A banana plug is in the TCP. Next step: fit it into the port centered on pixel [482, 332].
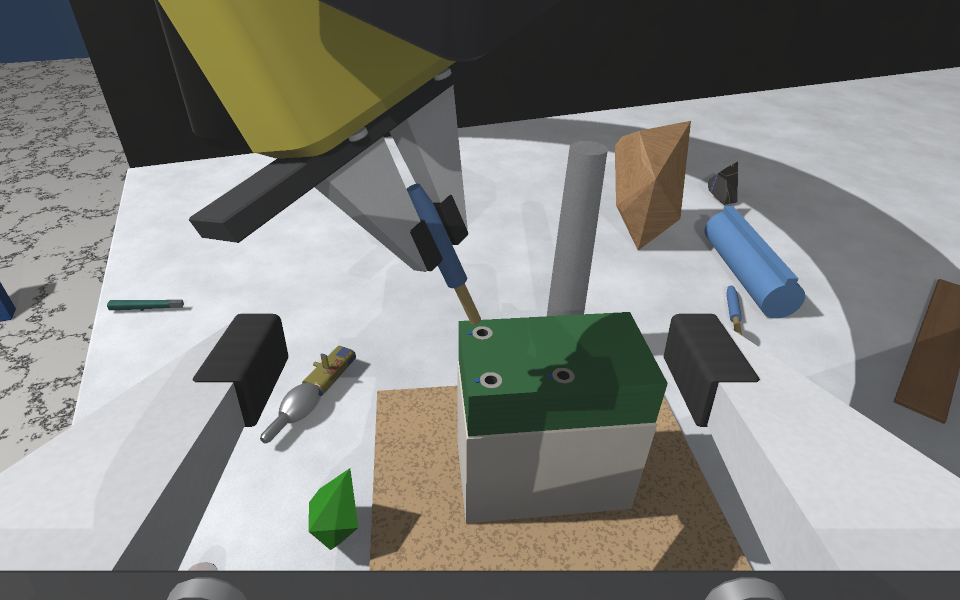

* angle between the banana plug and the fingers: 0 degrees

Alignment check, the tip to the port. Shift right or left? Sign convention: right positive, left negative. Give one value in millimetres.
2.4

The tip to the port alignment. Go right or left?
right
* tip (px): [476, 321]
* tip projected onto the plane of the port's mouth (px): [475, 373]
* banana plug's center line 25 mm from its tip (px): [449, 264]

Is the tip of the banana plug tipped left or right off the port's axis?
right
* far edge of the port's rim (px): [482, 329]
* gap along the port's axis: 25.0 mm
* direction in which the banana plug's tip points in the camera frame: [0.35, 0.76, 0.54]
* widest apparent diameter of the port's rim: 12 px
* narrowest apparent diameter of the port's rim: 7 px

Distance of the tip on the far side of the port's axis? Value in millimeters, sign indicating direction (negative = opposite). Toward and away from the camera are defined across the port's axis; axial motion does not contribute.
-24.0

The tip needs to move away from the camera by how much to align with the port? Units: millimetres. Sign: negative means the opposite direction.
24.0
